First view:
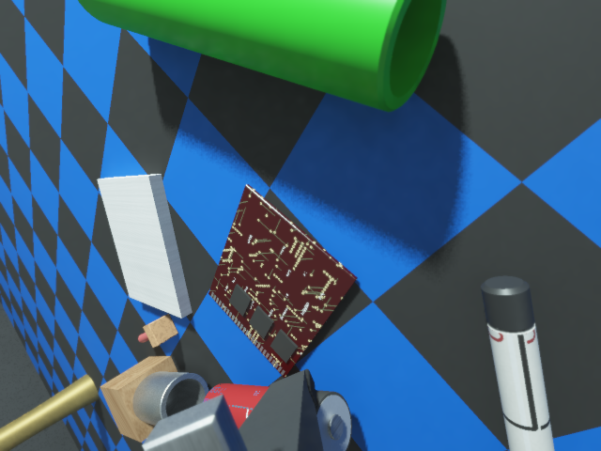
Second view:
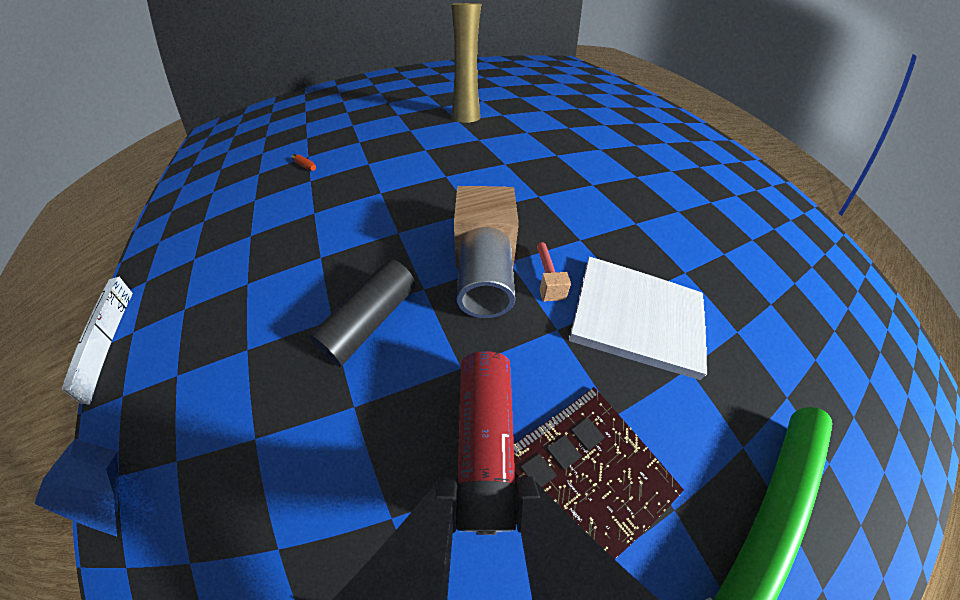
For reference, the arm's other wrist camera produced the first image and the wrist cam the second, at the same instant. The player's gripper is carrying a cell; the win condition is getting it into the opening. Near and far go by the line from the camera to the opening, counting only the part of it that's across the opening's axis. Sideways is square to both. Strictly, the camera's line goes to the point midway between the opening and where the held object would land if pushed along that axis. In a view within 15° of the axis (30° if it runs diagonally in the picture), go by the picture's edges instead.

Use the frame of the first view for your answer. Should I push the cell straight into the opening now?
Yes. It's lined up and straight, so push it straight in.
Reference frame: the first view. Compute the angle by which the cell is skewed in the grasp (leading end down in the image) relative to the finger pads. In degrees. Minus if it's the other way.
0
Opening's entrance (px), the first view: (186, 401)
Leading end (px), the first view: (220, 407)
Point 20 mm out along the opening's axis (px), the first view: (205, 404)
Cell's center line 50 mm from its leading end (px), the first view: (293, 419)
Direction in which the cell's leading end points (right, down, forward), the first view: [-0.71, 0.28, 0.65]
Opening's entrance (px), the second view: (485, 301)
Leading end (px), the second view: (485, 363)
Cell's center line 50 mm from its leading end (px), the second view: (486, 479)
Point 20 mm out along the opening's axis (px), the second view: (486, 335)
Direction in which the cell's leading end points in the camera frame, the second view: [0.00, -0.78, 0.63]
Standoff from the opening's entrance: 34.0 mm
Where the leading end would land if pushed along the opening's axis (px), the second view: (485, 301)
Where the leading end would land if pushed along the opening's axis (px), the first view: (187, 401)
